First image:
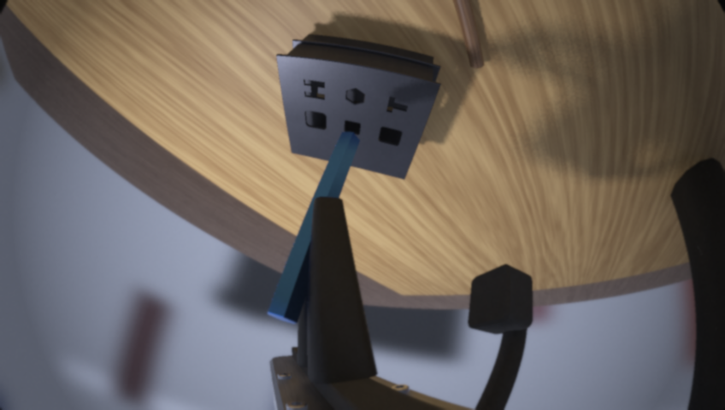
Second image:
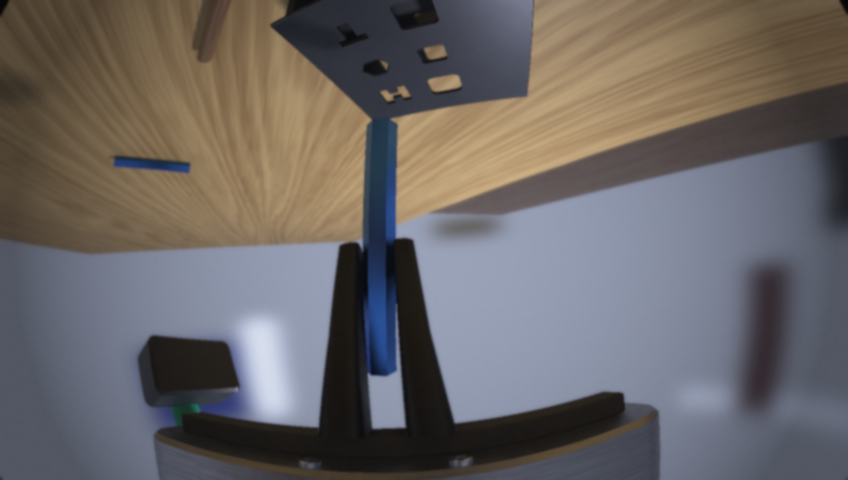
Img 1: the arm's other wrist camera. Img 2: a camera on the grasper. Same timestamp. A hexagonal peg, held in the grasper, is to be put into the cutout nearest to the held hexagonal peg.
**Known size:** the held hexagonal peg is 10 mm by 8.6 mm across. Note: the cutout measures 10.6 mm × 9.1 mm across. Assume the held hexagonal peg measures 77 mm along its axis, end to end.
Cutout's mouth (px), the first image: (355, 96)
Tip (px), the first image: (349, 139)
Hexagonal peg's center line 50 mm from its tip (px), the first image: (310, 237)
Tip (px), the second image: (382, 123)
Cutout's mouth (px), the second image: (375, 68)
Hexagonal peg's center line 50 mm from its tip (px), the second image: (378, 284)
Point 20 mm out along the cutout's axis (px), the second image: (376, 113)
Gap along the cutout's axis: 27.0 mm
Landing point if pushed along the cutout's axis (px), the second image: (380, 59)
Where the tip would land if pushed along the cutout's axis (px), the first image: (363, 104)
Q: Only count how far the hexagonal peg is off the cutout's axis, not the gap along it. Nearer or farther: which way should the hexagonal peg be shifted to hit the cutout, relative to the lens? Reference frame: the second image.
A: Farther
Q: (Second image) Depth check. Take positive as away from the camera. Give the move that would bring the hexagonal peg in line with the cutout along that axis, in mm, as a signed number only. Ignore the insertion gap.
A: +5.5
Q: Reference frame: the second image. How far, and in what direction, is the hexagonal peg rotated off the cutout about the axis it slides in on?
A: 16.3 degrees clockwise
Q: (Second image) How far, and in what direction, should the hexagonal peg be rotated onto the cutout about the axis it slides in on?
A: 16.3 degrees counterclockwise
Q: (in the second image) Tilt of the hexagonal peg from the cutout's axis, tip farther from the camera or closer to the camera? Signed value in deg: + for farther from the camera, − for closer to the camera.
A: -2.1
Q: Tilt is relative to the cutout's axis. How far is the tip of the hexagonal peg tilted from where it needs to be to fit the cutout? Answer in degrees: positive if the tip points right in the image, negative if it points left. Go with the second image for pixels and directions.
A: +4.6°
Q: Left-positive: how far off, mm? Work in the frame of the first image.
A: -5.2 mm
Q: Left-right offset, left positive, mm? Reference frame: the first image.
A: -5.2 mm
